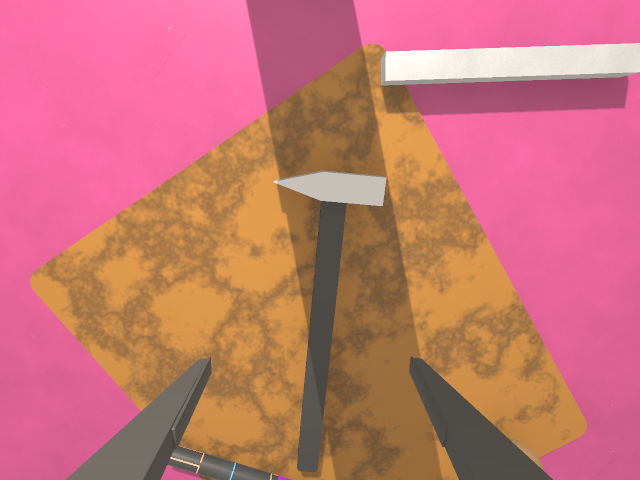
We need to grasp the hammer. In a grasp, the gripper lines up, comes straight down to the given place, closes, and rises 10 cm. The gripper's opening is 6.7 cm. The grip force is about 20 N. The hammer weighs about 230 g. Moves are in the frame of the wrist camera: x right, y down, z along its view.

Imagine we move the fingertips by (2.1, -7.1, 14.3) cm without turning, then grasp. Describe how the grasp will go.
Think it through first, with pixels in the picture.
Open fingertips: (298, 200) and (389, 200)
Their height above the table: 0.9 cm
Way in: clear.
The fingers overlap it by 1.2 cm from their tips.
Width at the pads: 4.9 cm
Once gripped, the pads press on it about 10° from head-on.
Weight: about 230 g
Center of mass: (335, 215), 1.4 cm horizontally from the middle of where it's gripped
The pads can hold that.
Answer: It's held firmly, and lifts cleanly.
